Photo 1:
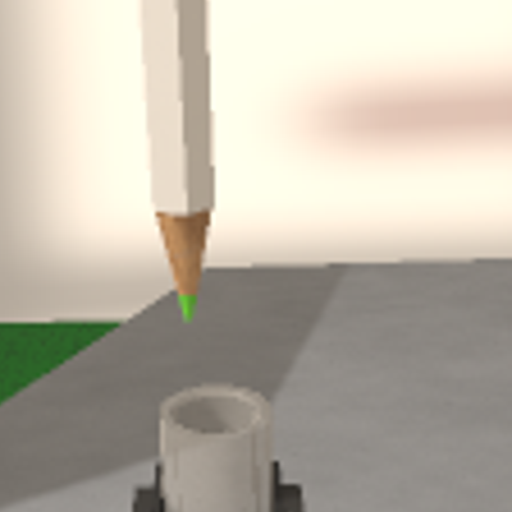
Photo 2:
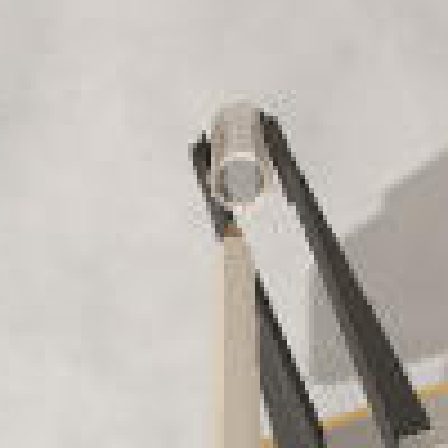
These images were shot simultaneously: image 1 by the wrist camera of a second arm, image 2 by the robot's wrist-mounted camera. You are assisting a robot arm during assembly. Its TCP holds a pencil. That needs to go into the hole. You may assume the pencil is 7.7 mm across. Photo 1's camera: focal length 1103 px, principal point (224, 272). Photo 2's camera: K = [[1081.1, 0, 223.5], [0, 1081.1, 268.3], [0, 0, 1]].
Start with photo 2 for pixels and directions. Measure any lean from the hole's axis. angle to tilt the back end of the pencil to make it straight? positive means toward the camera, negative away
+2.3°
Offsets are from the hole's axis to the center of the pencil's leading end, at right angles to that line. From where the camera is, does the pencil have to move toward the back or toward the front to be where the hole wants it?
front
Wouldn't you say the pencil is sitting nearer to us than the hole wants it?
No
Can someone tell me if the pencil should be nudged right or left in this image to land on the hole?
It should be nudged right.
